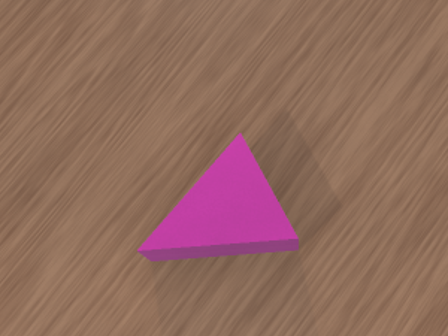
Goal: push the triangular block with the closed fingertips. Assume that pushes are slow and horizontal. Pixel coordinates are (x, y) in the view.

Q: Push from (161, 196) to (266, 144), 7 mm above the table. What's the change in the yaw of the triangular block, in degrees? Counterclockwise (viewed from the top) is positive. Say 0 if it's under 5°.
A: -19
